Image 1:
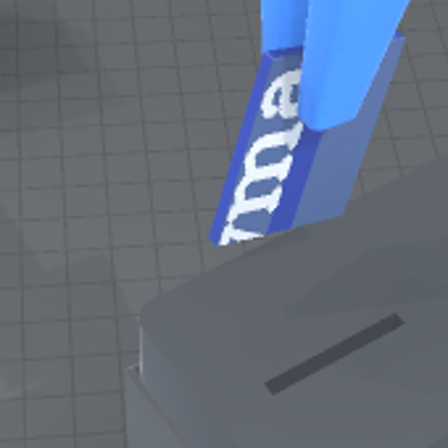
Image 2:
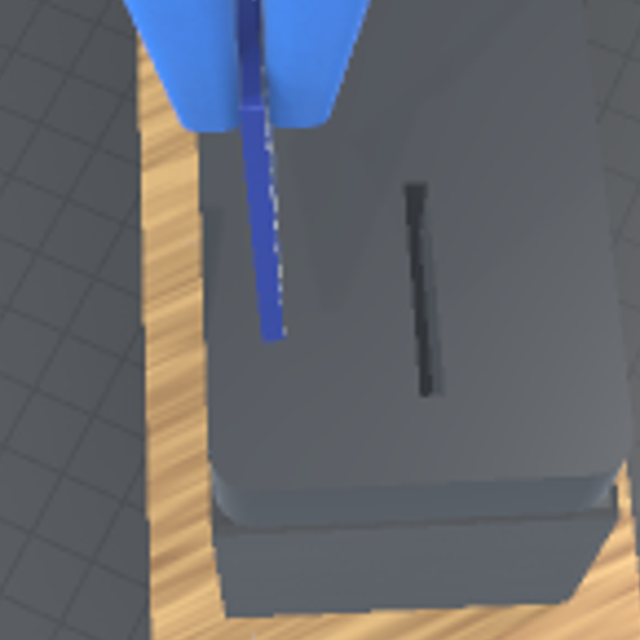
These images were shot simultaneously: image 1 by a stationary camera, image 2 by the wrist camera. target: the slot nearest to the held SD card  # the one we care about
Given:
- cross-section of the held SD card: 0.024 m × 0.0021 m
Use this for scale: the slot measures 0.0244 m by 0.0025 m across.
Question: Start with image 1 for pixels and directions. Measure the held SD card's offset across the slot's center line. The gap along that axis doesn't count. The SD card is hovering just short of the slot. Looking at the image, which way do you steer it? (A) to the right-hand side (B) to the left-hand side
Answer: A
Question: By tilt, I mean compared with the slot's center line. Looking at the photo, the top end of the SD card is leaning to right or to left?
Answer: right
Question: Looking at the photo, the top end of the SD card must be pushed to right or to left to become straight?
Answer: left
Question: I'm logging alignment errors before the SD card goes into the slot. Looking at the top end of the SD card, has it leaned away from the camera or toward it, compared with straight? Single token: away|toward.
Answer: away
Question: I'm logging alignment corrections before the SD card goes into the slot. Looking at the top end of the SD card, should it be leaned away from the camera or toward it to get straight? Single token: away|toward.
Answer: toward
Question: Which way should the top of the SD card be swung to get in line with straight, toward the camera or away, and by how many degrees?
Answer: Toward the camera, 11.8°
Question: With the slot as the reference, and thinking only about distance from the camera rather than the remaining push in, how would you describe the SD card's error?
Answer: Further from the camera than the target
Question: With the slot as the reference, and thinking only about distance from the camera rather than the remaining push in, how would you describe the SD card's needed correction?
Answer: Closer to the camera
